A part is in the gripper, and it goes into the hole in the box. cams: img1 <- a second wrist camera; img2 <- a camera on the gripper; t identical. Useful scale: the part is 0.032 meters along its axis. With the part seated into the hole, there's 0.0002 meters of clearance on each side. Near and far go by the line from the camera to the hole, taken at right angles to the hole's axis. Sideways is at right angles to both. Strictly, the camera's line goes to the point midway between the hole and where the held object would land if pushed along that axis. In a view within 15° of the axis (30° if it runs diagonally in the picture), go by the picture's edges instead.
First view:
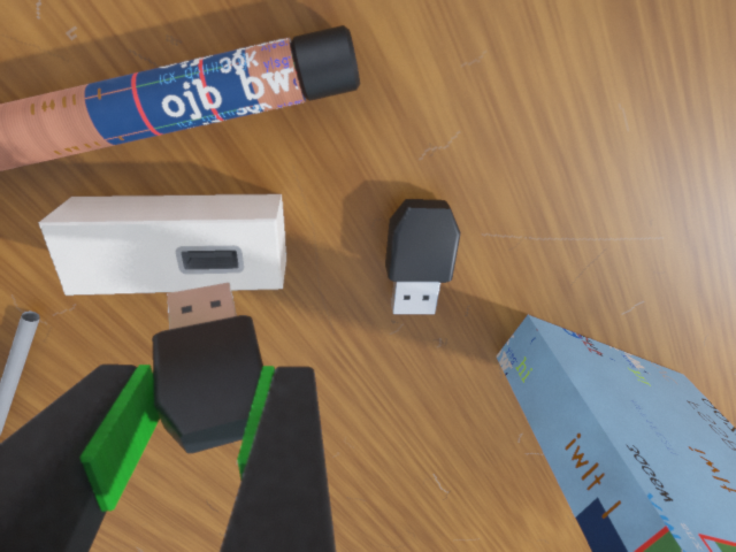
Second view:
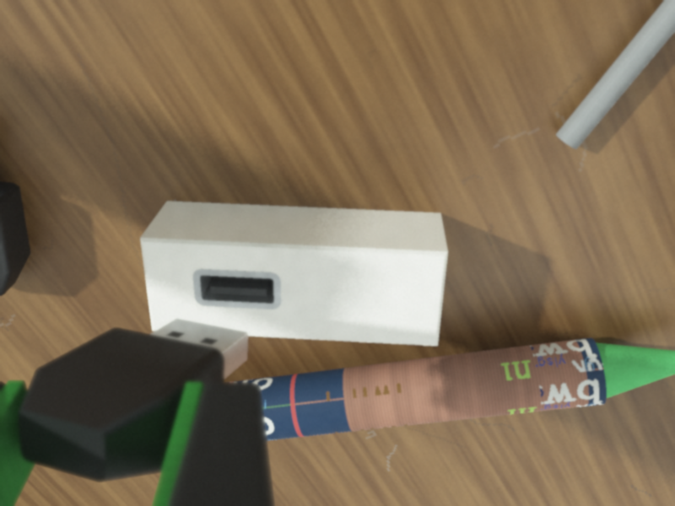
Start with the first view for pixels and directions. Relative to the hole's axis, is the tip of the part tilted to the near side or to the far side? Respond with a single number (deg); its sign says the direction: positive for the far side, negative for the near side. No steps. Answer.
-5

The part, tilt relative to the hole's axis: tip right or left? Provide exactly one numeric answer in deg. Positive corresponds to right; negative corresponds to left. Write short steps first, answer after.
Tip at (200, 294)
30 mm back along its center line: (218, 423)
If it were straight, that would be at (155, 405)
The difference has a component of 67.1 px right
At about 6.75 px/mm, that's 67.1 / 6.75 = 9.9 mm
Its rear end leans asin(9.9 / 30) = 19° that way, so its tip points left
=> -19

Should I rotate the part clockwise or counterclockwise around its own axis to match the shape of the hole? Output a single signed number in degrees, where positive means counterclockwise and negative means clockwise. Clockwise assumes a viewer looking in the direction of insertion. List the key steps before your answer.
Across its tip, its midline runs from (169, 300) to (230, 289)
Matched to the hole, that would run from (169, 300) to (230, 288)
So it's rolled about 0°
=> 0

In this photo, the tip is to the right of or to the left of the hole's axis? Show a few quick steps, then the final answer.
Tip at (200, 294), hole at (210, 259)
Gap along the axis ≈ 14.6 mm
Pushed straight in, it lands at (214, 260)
Its miss has a component of 4.1 px right
Scale that way ≈ 4.58 px/mm
Offset = 4.1 / 4.58 = 0.9 mm
=> right

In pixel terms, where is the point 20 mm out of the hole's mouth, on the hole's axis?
(189, 309)

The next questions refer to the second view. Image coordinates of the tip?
(211, 338)

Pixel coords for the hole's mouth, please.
(237, 289)

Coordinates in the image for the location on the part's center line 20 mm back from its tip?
(130, 396)

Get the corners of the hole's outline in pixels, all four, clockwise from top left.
(199, 274), (273, 278), (274, 303), (201, 299)

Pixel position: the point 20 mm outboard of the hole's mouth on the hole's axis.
(209, 361)

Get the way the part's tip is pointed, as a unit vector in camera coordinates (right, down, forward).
[0.32, -0.23, 0.92]

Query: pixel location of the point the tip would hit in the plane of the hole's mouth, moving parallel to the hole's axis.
(231, 288)

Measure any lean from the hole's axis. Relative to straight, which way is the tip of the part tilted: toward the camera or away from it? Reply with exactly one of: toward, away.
away

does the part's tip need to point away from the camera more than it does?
no
